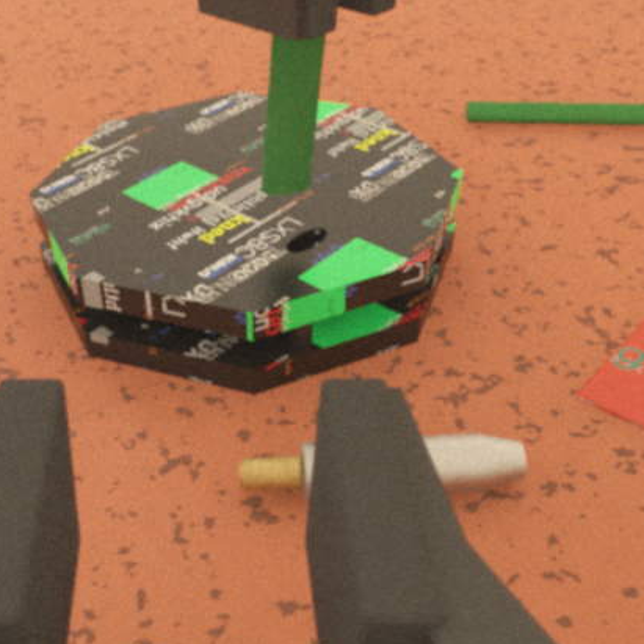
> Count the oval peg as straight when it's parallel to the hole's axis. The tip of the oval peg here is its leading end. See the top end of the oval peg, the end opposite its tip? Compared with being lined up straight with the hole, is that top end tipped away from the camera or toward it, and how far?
Toward the camera, 3.3 degrees.
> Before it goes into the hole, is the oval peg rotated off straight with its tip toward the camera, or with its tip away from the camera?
It's rotated with its tip away from the camera.
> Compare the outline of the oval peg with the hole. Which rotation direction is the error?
Clockwise
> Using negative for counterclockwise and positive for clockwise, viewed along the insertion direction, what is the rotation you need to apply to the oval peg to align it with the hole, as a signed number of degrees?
-27.3°
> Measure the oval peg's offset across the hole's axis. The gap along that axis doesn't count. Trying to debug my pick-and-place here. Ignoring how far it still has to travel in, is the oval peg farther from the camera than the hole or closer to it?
Farther
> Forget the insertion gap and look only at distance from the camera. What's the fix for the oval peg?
Move it toward the camera.
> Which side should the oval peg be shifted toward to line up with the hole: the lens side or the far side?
the lens side
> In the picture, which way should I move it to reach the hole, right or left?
right
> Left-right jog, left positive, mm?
-4.3 mm
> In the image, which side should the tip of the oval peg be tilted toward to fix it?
Right
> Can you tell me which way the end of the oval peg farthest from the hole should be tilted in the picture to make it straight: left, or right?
Left
